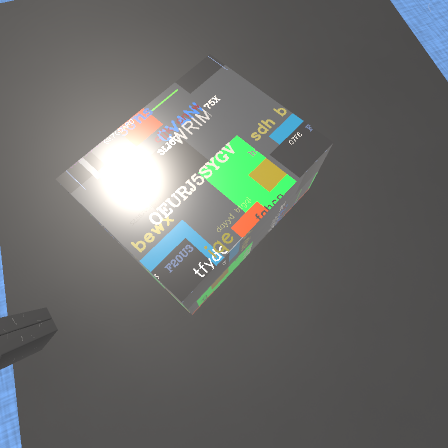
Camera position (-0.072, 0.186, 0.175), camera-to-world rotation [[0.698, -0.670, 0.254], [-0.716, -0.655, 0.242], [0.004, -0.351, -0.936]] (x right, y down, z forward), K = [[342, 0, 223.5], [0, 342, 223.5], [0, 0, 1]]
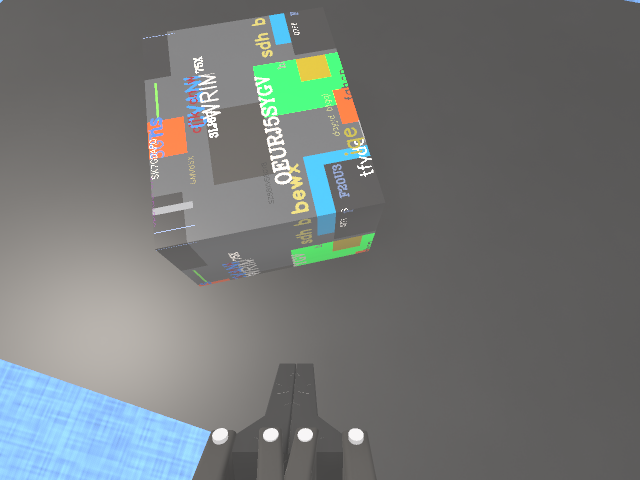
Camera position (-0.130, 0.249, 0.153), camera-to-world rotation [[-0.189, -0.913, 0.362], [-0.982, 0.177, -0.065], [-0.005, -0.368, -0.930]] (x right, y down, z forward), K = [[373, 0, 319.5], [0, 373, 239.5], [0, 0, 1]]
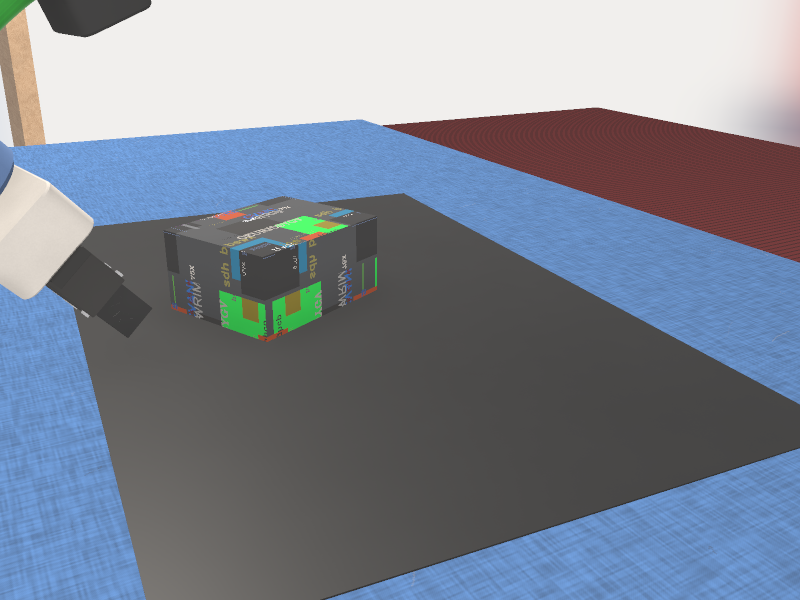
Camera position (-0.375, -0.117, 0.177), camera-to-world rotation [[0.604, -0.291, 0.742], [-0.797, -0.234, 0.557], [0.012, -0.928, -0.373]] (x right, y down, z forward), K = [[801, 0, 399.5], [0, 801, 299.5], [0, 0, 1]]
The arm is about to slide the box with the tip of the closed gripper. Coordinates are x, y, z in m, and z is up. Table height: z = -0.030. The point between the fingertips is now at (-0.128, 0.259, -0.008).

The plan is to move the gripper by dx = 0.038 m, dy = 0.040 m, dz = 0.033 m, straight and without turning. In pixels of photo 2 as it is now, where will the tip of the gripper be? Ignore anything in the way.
(159, 295)

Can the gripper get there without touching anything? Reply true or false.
true
